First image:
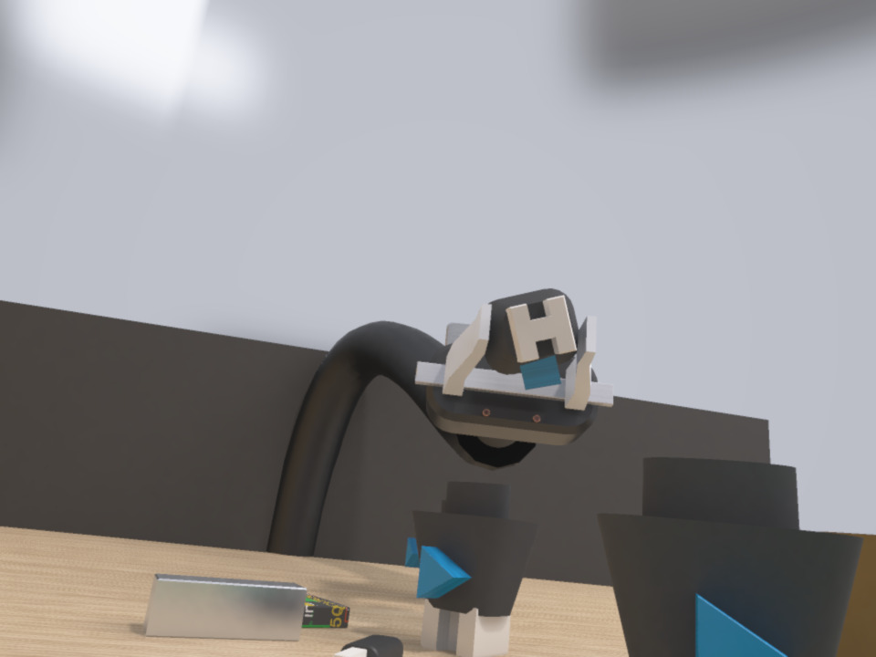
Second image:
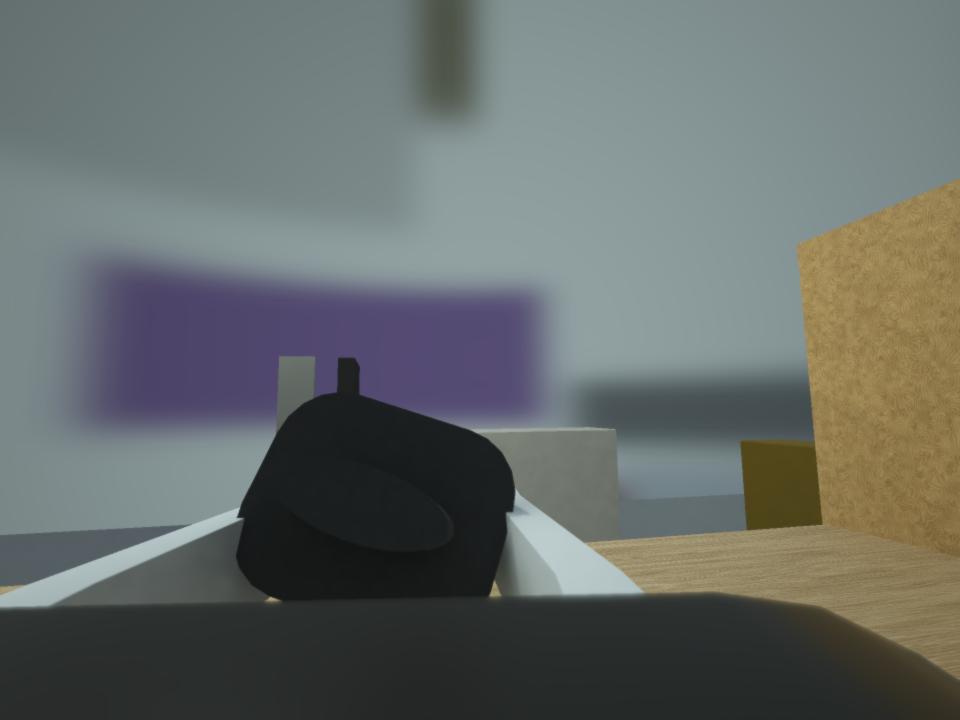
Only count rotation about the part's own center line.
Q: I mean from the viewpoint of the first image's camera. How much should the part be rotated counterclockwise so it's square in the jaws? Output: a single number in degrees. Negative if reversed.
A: -19
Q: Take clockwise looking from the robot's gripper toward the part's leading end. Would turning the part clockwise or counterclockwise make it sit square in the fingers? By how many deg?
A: 19° counterclockwise
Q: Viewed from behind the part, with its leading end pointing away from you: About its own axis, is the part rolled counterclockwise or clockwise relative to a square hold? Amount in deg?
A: 19° clockwise
